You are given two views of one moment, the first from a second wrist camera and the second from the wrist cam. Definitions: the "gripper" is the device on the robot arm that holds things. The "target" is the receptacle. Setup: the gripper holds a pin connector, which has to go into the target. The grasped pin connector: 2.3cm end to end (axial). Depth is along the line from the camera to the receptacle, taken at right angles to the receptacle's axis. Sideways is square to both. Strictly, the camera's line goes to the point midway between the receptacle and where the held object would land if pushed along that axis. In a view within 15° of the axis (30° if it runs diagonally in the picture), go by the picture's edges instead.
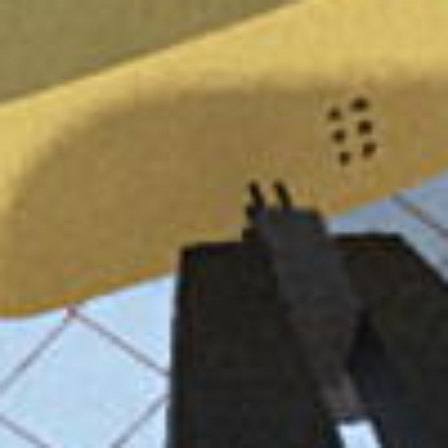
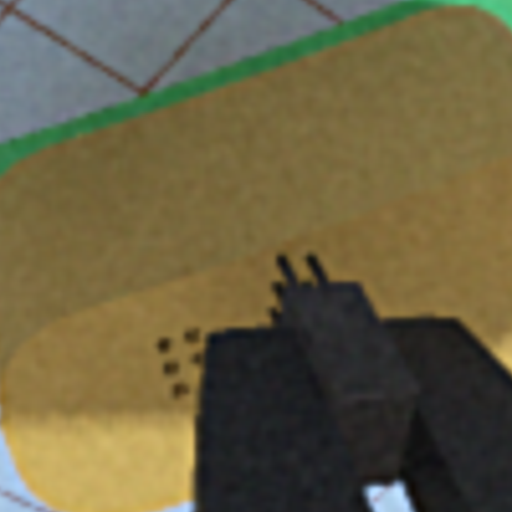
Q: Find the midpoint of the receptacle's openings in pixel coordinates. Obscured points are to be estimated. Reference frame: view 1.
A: [352, 132]
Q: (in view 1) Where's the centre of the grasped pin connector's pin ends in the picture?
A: [262, 208]
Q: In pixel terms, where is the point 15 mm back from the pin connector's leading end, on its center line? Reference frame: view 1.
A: [297, 298]
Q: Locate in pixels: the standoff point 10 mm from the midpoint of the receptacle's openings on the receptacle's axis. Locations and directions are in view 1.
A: [385, 185]
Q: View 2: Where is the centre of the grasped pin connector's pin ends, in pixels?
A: [292, 284]
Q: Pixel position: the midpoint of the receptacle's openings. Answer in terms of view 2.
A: [187, 363]
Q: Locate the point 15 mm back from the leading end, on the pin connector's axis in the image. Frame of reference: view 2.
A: [341, 384]
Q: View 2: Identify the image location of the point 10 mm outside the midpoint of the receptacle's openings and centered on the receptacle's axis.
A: [208, 432]
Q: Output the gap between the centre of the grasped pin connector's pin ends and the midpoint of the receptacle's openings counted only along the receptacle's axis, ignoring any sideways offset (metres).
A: 0.0002
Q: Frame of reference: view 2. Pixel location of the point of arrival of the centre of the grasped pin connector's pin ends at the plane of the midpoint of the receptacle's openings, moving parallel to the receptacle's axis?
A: [291, 283]
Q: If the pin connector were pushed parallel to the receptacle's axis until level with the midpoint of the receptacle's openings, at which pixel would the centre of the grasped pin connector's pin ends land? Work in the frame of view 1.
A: [261, 207]
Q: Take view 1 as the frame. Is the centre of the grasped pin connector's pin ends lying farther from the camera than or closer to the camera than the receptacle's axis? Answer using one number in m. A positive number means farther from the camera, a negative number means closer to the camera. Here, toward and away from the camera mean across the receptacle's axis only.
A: 0.0022
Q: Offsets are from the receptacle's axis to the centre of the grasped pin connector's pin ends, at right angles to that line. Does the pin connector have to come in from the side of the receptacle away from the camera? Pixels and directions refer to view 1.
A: Yes
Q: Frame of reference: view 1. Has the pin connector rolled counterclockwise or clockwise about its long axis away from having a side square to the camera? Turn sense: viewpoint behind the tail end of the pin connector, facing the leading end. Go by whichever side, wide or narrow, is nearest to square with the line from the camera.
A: clockwise
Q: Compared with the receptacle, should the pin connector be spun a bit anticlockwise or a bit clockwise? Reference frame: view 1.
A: anticlockwise
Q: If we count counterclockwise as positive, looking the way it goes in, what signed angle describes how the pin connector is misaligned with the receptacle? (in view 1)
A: -20°
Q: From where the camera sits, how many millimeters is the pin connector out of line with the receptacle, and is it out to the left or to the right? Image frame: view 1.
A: 10.9 mm, to the left
